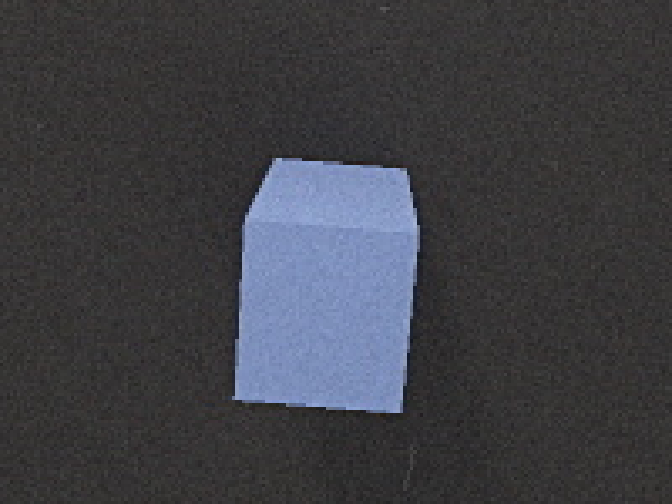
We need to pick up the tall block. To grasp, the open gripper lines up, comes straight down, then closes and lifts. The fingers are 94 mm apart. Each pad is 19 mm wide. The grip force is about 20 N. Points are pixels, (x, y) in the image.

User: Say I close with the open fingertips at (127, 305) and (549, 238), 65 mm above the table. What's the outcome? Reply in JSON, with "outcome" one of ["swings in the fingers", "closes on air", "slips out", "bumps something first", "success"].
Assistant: {"outcome": "success"}
